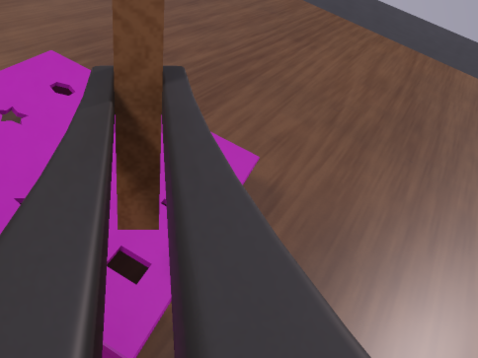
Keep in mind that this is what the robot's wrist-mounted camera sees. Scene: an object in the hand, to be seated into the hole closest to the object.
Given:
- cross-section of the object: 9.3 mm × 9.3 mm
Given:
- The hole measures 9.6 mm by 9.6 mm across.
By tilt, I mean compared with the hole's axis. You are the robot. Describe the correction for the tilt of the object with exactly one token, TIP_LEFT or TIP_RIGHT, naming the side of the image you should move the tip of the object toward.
TIP_LEFT
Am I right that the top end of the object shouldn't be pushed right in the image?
No
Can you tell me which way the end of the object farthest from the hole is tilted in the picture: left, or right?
Left
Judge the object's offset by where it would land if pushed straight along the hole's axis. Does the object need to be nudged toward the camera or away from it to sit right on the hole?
Away from it
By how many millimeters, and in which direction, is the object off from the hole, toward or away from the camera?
9.2 mm toward the camera
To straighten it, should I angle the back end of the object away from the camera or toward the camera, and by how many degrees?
Away from the camera, 9 degrees
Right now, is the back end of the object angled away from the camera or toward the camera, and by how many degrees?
Toward the camera, 9 degrees
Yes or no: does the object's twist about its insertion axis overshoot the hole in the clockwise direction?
No
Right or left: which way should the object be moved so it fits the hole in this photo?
right
